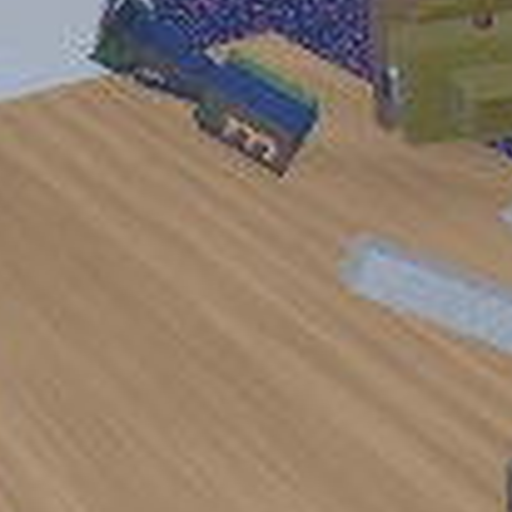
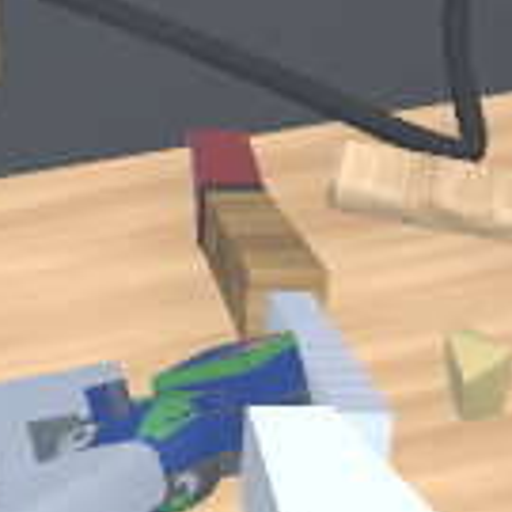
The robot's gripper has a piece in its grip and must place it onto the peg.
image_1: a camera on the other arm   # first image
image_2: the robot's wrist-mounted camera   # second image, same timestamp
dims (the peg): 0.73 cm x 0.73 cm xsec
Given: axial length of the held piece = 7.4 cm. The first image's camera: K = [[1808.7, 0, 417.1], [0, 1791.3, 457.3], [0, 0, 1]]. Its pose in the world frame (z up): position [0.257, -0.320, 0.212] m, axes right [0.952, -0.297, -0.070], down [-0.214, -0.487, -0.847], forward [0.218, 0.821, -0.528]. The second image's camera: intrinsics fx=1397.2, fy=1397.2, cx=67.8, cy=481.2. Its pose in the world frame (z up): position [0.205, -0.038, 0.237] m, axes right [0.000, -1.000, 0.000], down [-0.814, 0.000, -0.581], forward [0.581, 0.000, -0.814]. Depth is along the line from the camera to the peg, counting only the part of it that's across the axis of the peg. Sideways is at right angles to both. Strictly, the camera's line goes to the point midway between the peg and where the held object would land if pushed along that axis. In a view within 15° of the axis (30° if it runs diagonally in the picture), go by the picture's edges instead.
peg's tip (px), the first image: (355, 260)
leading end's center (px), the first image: (299, 139)
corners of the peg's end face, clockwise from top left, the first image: (359, 230), (372, 249), (350, 290), (338, 271)
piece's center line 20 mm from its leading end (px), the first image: (188, 72)
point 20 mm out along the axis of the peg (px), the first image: (239, 215)
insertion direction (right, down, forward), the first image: [0.83, 0.28, 0.47]
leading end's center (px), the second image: (261, 387)
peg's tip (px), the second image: (362, 440)
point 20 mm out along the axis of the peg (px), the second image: (396, 498)
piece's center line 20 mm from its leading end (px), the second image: (191, 429)
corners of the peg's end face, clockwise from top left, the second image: (336, 413), (393, 413), (388, 467), (332, 467)
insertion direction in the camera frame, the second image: [0.00, -0.36, 0.93]
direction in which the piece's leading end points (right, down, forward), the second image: [0.49, -0.28, 0.82]
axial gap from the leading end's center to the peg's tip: 11.0 mm
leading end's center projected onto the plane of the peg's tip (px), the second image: (249, 361)
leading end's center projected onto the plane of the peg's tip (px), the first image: (360, 165)
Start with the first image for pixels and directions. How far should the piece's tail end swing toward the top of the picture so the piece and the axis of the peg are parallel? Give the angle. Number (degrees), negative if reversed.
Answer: -9
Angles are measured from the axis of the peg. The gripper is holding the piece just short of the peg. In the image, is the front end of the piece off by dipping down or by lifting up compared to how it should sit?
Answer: down
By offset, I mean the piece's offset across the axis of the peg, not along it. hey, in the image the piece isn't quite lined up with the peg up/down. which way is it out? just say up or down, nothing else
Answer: up
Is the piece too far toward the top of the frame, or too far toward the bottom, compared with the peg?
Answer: Too far toward the top
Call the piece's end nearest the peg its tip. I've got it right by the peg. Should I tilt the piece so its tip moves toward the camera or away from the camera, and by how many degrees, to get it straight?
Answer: Tip away from the camera, 28°
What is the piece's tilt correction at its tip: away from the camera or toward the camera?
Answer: The tip needs 28° away from the camera.
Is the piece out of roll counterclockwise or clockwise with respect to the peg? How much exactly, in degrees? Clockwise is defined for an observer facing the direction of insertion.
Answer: 19 degrees counterclockwise
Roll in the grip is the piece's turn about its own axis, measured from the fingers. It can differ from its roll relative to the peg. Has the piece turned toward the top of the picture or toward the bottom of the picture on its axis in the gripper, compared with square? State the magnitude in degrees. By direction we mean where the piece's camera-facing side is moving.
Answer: 19 degrees up
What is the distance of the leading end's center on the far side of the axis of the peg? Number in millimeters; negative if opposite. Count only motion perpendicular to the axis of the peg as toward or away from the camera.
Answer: 12.1
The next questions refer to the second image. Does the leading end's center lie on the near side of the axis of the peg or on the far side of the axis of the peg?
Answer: near side
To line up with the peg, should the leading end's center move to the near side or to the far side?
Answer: far side
